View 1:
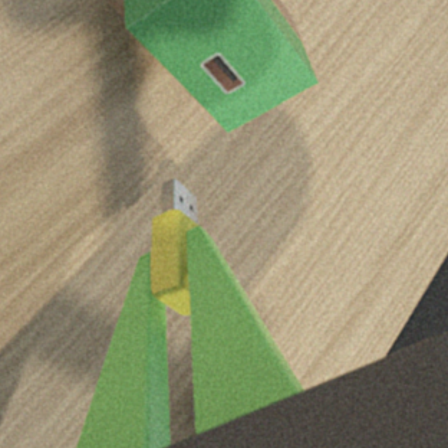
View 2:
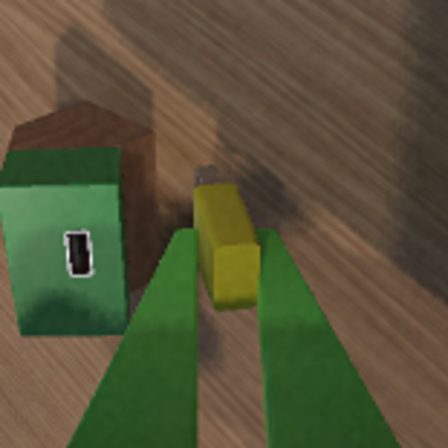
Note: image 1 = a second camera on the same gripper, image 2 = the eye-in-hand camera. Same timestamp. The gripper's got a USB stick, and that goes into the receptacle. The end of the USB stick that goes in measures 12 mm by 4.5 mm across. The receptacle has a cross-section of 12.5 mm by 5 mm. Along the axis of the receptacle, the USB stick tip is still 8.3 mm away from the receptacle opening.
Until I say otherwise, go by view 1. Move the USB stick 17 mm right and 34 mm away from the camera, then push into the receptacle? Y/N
No. That move goes the wrong way. Swing the USB stick's rear end 5° right and 3° toward the camera, pivoting on its tip. Shift the USB stick 17 mm right and 34 mm toward the camera. Then slide it straight in.
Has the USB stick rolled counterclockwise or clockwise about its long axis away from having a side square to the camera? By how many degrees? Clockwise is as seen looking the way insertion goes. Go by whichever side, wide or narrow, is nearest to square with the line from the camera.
Counterclockwise, 34°
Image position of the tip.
[179, 190]
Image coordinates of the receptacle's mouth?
[223, 74]
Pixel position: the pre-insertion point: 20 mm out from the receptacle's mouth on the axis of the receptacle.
[235, 127]
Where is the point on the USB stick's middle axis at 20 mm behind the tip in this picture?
[180, 250]
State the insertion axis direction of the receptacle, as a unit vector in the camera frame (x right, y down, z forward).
[-0.06, -0.69, 0.73]
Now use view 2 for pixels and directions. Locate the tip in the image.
[205, 188]
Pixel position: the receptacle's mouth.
[79, 253]
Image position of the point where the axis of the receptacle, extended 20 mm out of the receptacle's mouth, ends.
[73, 303]
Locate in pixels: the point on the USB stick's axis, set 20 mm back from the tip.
[222, 236]
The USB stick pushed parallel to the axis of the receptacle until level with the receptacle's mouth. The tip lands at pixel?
[202, 170]
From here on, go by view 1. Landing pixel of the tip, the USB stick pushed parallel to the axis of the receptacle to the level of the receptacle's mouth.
[177, 169]
